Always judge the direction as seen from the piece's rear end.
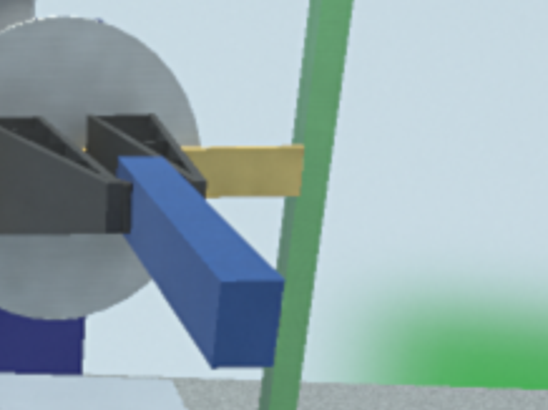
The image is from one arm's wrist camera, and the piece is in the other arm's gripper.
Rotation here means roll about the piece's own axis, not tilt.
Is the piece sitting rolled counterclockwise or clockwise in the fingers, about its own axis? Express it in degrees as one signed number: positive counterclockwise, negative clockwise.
0
